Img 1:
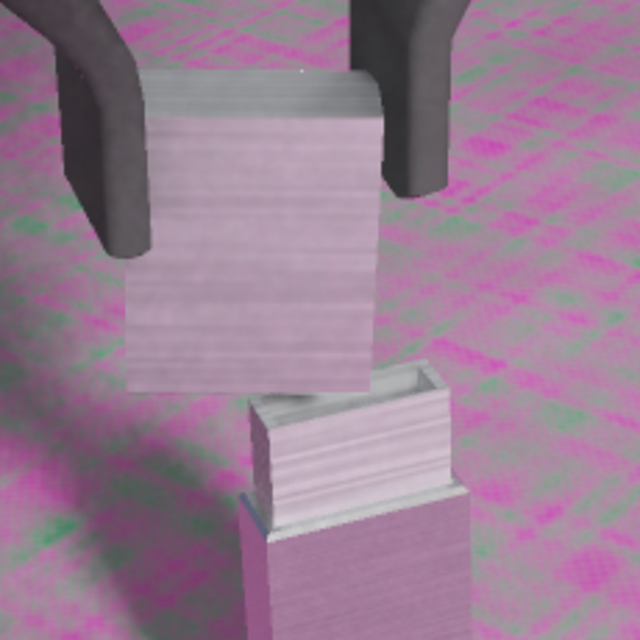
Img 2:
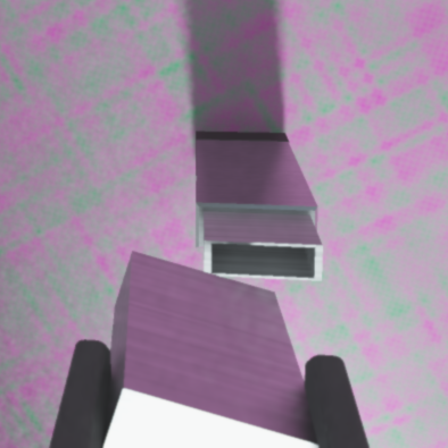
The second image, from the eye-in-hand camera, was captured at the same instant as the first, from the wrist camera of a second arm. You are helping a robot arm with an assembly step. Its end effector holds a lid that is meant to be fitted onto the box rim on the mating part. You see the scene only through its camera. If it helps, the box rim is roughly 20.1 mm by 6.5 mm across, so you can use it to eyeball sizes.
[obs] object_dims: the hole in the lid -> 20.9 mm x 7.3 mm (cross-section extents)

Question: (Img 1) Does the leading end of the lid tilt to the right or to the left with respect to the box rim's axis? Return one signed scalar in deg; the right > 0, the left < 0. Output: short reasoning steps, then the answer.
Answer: Leading end at (246, 366)
30 mm back along its center line: (252, 98)
If it were straight, that would be at (228, 97)
The difference has a component of 24.6 px to the right
At about 10.52 px/mm, that's 24.6 / 10.52 = 2.3 mm
Its back end leans asin(2.3 / 30) = 4° that way, so its leading end points to the left
=> -4
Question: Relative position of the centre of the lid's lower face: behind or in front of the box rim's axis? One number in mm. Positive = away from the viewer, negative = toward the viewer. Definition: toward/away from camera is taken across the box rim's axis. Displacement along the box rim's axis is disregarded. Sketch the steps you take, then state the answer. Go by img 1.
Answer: Img 1: leading end at (246, 366), box rim at (348, 393)
Img 2: leading end at (193, 297), box rim at (262, 260)
Let g be the gap along the axis, d the offset away from img 1's camera, and s the offset to the right in img 1
s ≈ -10.4 mm
In img 1 it looks 3.1 mm out along the axis: 0.85 g + 0.53 d + 0.01 s = 3.1
In img 2 it looks 4.2 mm out along the axis: 0.48 g - 0.76 d + 0.43 s = 4.2
Solving: g = 7.8 mm, d = -6.5 mm
=> -6.5
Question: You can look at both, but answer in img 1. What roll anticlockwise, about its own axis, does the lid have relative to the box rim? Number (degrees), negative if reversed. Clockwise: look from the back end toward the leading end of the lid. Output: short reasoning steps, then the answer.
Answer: Across its leading end, its midline runs from (126, 366) to (365, 367)
Matched to the box rim, that would run from (131, 385) to (358, 348)
So it's rolled about 17° clockwise
=> -17
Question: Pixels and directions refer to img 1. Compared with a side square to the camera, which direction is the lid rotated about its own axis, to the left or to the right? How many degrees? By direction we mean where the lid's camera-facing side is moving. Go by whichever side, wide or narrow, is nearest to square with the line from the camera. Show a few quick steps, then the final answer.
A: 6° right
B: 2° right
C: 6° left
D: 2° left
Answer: Across its leading end, its midline runs from (126, 366) to (365, 367)
Square to the camera, that would run from (127, 364) to (365, 369)
So it's rolled about 2° to the right
=> B
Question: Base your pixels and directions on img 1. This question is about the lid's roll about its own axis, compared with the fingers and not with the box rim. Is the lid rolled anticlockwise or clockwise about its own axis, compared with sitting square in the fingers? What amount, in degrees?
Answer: Clockwise, 17°
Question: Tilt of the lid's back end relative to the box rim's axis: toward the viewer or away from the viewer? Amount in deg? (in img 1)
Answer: Toward, 1°
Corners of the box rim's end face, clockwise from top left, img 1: (248, 399), (425, 358), (449, 387), (268, 430)
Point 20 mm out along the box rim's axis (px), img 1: (341, 225)
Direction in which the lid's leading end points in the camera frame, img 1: [-0.03, 0.87, 0.49]
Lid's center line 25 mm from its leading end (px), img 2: (206, 417)
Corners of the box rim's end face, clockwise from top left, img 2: (204, 240), (322, 245), (321, 280), (204, 275)
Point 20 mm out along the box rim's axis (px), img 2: (276, 331)
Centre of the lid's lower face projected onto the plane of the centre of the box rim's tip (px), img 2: (193, 272)
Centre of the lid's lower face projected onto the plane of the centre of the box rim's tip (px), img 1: (251, 432)
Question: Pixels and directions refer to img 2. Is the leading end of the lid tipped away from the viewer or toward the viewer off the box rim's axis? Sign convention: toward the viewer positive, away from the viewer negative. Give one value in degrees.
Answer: 2
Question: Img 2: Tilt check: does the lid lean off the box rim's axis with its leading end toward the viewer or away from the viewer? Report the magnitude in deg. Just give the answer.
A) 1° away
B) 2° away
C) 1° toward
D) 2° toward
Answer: D
